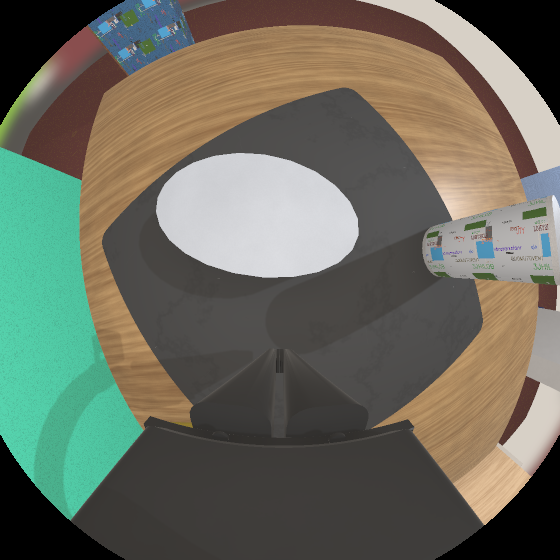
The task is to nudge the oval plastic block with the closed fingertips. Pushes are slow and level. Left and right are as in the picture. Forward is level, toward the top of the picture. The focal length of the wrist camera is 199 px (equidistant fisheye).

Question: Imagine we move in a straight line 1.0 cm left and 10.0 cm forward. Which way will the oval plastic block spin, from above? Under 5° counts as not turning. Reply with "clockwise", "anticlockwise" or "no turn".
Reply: anticlockwise
